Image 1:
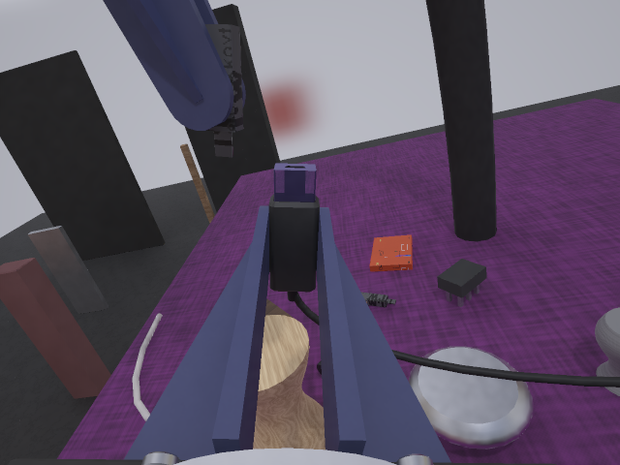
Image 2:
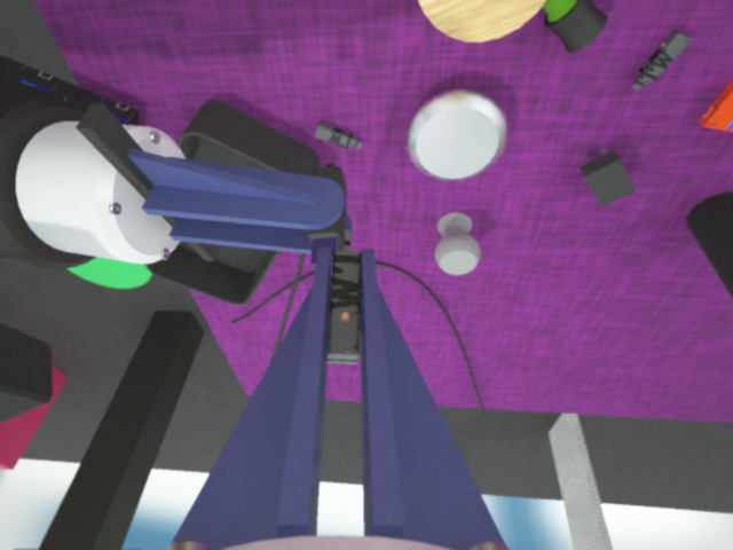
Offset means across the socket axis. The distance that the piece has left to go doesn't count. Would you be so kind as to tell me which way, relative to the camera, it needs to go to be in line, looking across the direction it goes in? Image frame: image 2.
Away from the camera

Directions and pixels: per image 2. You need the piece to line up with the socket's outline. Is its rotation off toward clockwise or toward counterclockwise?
It's off toward clockwise.

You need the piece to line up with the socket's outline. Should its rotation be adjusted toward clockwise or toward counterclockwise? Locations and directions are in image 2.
It should be adjusted toward counterclockwise.

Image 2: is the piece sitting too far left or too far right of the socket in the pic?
too far right

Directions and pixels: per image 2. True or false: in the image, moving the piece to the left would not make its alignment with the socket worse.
True
